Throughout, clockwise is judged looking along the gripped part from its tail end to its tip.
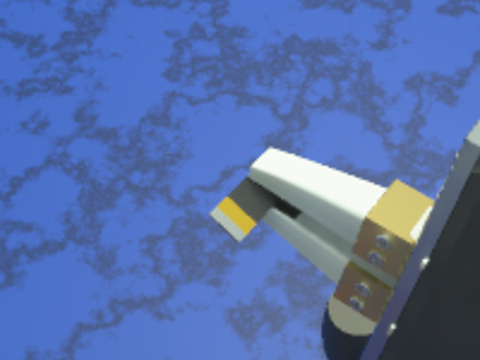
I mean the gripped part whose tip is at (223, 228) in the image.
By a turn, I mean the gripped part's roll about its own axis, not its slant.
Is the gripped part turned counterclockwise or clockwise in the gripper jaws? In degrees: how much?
18° counterclockwise
